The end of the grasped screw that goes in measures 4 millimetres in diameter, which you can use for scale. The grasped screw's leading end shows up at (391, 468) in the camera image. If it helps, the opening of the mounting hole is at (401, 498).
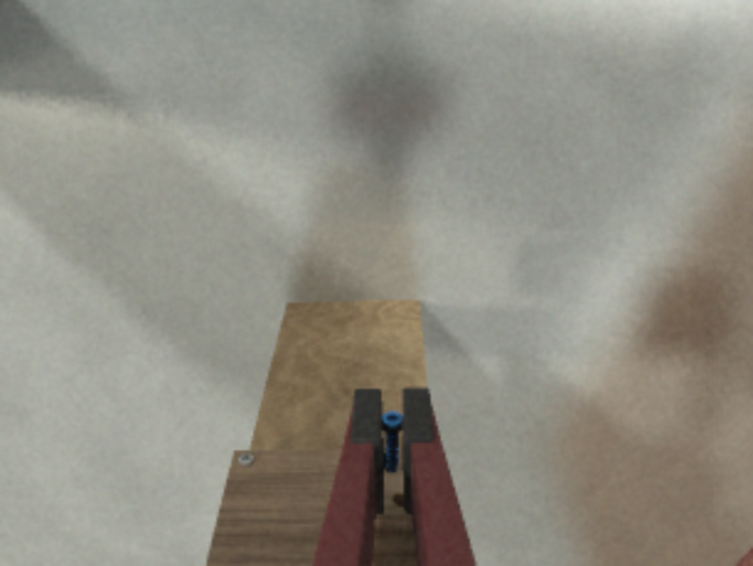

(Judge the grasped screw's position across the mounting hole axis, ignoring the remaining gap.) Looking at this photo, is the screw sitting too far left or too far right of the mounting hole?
It's sitting too far left.

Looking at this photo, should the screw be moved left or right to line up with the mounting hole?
It should be moved right.
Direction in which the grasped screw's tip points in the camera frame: [-0.02, 0.76, 0.65]
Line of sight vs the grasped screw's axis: 43.3°
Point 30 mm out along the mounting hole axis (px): (401, 421)
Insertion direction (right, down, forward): [0.01, 0.79, 0.62]
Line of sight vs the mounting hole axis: 42.5°
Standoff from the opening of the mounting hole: 10.4 mm
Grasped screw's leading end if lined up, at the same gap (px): (401, 473)
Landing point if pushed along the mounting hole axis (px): (391, 493)
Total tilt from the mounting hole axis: 2.7°
